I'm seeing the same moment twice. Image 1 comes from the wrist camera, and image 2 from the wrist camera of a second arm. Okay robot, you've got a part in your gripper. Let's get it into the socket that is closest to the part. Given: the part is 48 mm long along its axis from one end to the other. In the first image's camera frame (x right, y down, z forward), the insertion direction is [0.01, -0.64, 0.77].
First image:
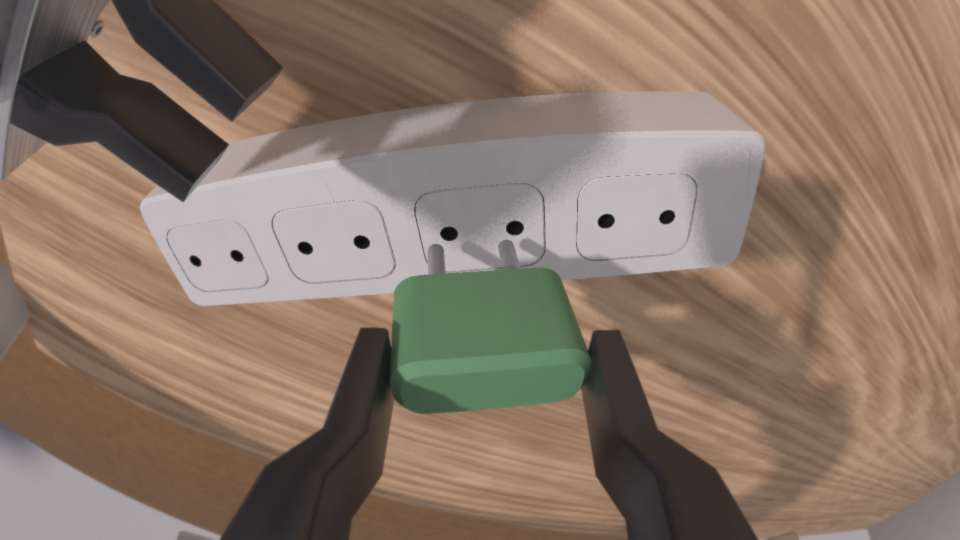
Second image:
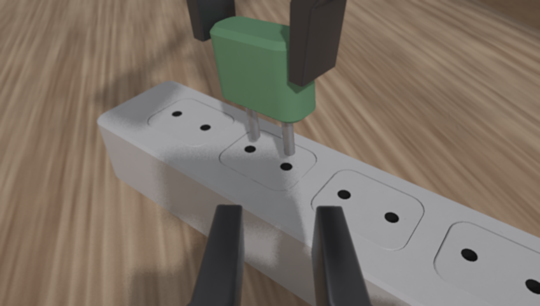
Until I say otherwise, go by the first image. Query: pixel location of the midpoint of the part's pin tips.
(470, 247)
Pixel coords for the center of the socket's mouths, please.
(481, 230)
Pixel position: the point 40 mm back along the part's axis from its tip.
(489, 361)
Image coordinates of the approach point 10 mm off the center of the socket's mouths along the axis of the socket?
(481, 252)
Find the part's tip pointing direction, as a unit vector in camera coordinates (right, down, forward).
[-0.11, -0.62, 0.78]
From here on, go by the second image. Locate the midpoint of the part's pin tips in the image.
(271, 145)
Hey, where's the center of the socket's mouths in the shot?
(267, 157)
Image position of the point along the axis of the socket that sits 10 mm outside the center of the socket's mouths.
(267, 138)
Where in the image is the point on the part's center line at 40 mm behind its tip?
(260, 49)
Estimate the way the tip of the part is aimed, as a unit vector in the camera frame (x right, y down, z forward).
[0.10, 0.80, 0.59]
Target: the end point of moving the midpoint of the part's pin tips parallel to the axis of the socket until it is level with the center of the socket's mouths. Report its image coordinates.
(271, 161)
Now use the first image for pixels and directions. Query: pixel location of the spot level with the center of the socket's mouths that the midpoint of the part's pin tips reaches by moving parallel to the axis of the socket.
(471, 229)
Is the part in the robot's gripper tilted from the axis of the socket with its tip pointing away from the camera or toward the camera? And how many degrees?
away, 1 degree
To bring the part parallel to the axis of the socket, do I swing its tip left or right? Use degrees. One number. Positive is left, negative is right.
-7
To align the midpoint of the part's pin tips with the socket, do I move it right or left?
right
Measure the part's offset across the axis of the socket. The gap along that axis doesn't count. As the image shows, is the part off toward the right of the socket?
No
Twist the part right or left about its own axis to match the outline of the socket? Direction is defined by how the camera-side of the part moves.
left
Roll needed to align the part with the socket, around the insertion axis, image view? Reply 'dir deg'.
ccw 7
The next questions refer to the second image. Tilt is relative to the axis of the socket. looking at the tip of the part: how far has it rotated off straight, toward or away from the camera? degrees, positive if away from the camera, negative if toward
-4°
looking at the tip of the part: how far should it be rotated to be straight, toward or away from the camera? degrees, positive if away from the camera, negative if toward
+4°
